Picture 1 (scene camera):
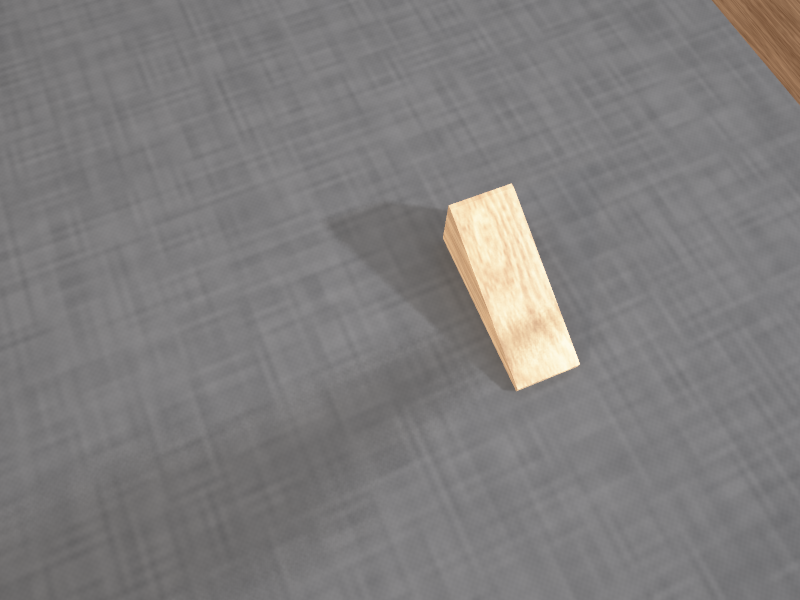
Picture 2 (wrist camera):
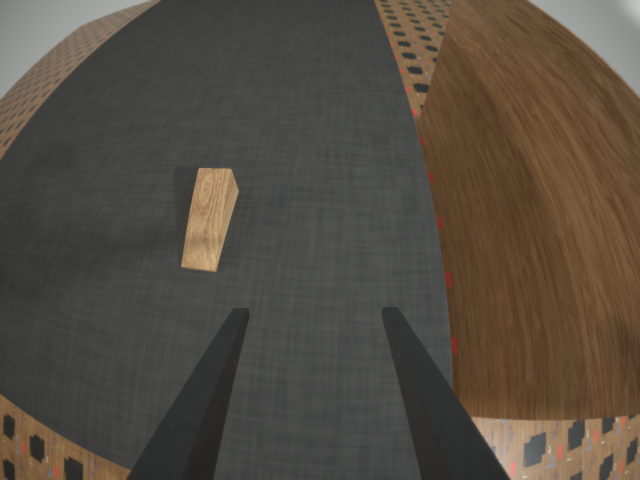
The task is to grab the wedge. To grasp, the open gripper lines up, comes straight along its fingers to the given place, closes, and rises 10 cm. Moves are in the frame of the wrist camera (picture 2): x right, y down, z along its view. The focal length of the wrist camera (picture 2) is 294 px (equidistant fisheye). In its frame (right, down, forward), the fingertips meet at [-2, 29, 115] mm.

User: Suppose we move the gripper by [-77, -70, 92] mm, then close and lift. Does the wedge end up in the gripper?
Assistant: No.

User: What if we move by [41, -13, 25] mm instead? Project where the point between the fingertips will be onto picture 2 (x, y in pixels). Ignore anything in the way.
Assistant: [399, 272]

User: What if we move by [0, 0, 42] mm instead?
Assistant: [316, 293]
